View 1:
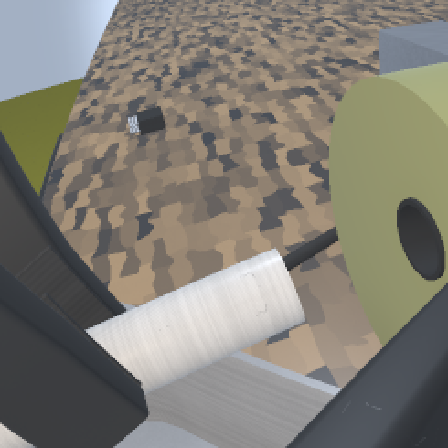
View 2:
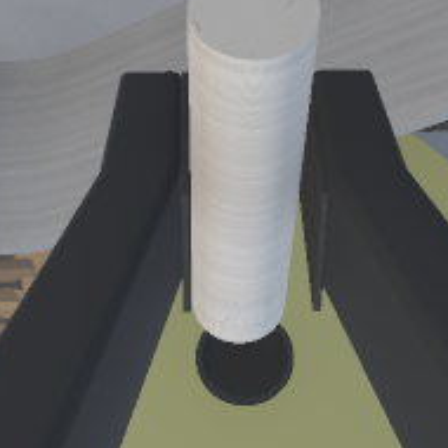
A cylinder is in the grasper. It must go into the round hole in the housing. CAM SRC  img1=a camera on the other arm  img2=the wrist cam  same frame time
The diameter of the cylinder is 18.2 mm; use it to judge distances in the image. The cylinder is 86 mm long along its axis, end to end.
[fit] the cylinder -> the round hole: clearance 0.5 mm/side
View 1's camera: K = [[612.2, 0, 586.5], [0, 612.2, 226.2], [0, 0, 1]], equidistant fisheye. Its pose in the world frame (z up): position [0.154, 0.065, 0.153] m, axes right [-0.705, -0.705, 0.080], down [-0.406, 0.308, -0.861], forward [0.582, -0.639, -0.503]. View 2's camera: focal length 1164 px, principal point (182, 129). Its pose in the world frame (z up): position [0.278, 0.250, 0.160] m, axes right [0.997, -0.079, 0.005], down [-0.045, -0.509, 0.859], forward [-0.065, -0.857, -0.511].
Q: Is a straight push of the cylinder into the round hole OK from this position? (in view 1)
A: No. Tilt the cylinder's back end 6 degrees towards the camera, pivoting on its tip. Shift the cylinder 1.1 mm down in the image and 0.8 mm away from the camera. Then push it straight in.
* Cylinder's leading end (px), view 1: (289, 285)
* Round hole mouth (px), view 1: (417, 240)
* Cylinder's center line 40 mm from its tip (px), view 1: (136, 352)
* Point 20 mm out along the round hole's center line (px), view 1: (348, 267)
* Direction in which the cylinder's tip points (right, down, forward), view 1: [0.75, -0.35, 0.56]
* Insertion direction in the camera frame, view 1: [0.70, -0.31, 0.64]
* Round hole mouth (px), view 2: (244, 355)
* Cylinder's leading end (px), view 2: (238, 300)
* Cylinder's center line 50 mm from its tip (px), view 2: (246, 157)
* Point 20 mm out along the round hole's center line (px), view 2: (241, 323)
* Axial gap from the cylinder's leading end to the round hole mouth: 35.9 mm
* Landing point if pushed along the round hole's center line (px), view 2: (244, 361)
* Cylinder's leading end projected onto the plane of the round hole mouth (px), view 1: (417, 235)
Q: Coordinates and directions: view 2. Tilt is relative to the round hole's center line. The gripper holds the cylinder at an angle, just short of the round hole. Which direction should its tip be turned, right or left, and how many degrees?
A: Right, 4 degrees
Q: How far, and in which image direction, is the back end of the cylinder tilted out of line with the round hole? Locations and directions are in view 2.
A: 4° to the right
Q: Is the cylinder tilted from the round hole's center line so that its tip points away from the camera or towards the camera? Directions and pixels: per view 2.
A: Towards
